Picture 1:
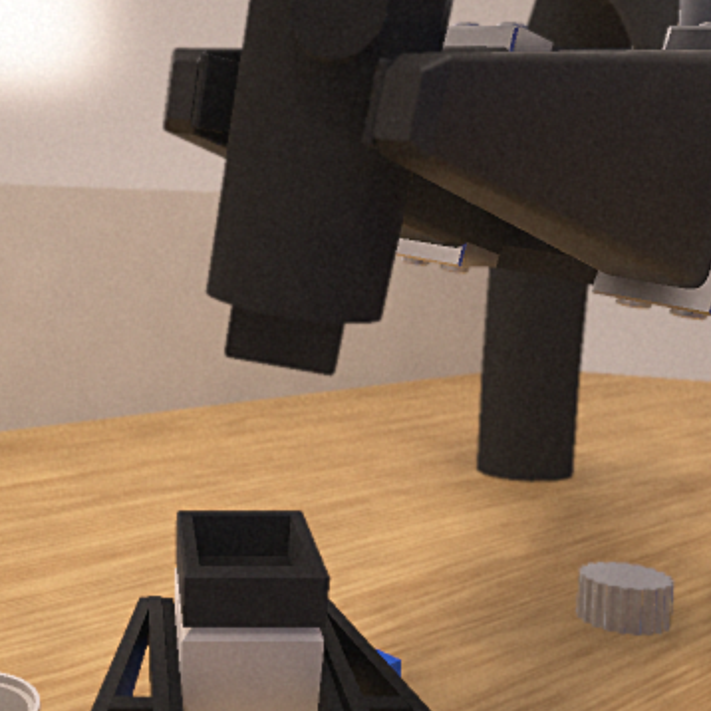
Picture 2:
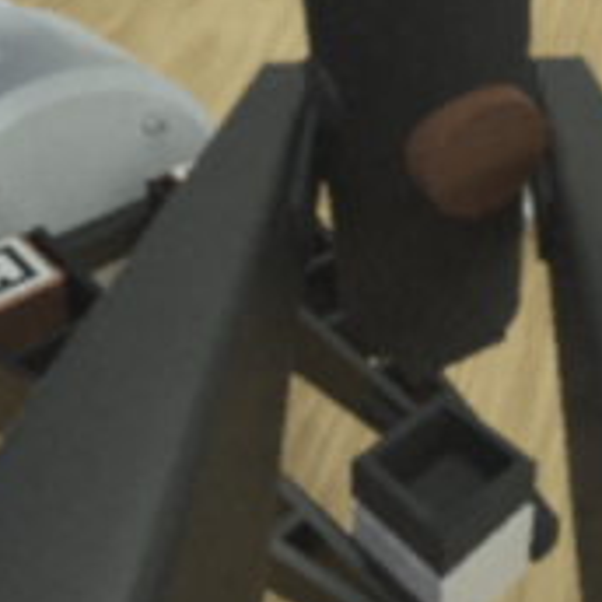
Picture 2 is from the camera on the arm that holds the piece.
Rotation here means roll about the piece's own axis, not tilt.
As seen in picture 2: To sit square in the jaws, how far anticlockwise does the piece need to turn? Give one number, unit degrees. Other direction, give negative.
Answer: -29
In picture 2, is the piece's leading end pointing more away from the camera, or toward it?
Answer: away
